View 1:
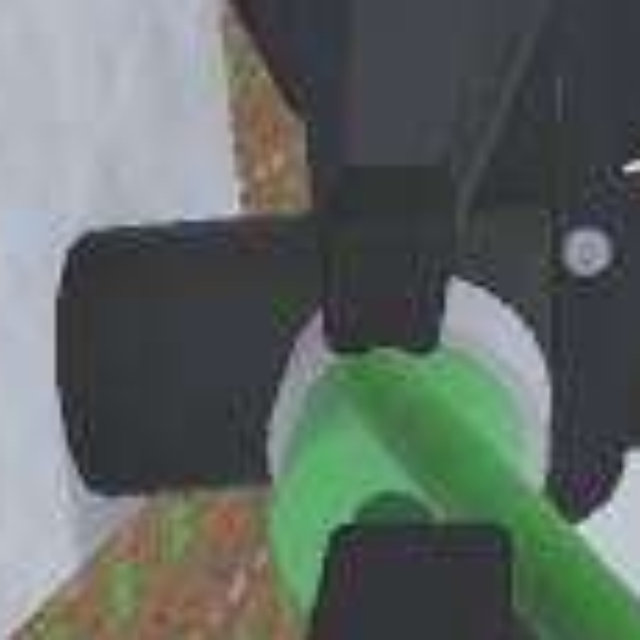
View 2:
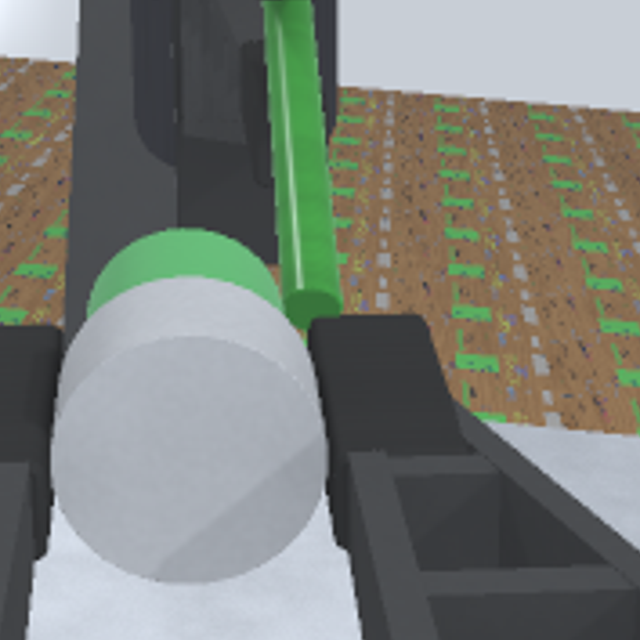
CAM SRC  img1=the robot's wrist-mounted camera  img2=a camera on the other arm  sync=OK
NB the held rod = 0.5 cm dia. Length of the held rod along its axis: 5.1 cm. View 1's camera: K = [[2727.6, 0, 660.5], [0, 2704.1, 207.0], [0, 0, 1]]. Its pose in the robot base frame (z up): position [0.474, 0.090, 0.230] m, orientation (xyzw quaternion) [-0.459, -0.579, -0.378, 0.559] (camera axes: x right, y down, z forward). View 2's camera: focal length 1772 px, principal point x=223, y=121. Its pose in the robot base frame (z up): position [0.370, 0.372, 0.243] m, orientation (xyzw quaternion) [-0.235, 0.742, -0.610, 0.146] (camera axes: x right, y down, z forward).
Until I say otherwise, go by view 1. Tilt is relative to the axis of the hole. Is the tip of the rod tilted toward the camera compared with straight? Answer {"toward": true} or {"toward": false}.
{"toward": false}
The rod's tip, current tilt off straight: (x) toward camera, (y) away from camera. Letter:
y
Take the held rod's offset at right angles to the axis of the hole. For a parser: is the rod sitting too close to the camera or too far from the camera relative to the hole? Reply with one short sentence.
It is too close to the camera.
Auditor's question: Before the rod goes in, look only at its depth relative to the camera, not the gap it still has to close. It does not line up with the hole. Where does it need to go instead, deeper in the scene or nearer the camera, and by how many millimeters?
Deeper in the scene, 10.1 mm
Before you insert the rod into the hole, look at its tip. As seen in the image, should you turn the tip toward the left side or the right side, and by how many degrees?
The right side, 19 degrees
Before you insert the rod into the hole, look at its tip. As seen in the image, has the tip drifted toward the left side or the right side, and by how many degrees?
The left side, 19 degrees
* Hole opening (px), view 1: x=393, y=531
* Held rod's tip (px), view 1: x=381, y=384
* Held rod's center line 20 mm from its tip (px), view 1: x=479, y=495
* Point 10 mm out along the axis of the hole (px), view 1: x=381, y=598
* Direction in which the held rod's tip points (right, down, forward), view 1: [-0.36, -0.24, 0.90]
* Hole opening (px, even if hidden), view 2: x=185, y=318
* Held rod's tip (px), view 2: x=312, y=310
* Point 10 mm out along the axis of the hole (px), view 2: x=184, y=271
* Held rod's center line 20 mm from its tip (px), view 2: x=300, y=158
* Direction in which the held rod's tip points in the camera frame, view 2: [0.02, 0.60, -0.80]
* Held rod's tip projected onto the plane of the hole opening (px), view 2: x=314, y=318
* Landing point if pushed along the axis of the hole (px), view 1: x=383, y=376
